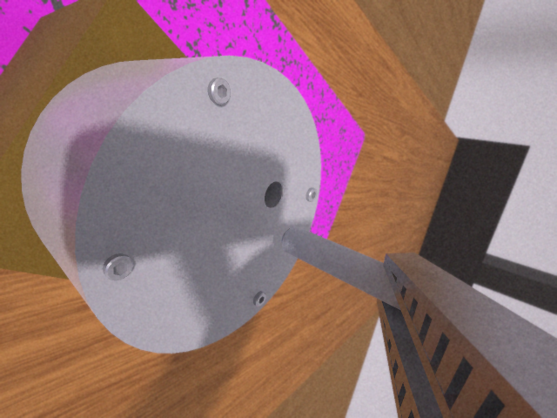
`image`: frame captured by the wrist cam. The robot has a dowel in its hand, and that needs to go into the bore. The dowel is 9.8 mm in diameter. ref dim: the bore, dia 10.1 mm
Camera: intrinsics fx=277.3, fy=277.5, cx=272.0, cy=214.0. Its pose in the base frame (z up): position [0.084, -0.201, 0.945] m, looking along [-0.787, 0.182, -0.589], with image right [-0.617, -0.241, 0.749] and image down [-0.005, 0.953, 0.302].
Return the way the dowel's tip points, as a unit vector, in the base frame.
[-0.02, 0.00, -1.00]
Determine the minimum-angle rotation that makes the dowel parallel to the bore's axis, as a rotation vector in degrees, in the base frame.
[0, -1, 0]
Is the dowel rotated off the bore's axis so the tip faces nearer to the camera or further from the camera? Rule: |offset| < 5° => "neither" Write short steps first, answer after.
If it were straight, the dowel would be seen about 59° from end-on
It's seen about 57° from end-on
Its back end leans 59 - 57 = 2° nearer to the camera, so its tip points further from the camera
So: neither
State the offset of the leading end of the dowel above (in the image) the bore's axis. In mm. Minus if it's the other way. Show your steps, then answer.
Tip at (287, 237), bore at (274, 195)
Gap along the axis ≈ 10.4 mm
Pushed straight in, it lands at (266, 227)
Its miss has a component of 33.4 px toward the bottom of the picture
Scale that way ≈ 2.66 px/mm
Offset = 33.4 / 2.66 = 12.6 mm
So: -12.6
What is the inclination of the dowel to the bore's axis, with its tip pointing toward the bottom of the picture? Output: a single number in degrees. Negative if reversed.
0
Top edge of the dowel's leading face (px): (290, 229)
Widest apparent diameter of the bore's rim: 27 px
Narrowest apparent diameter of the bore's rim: 16 px
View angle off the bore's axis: 53°
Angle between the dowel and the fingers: 48°
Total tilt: 1°
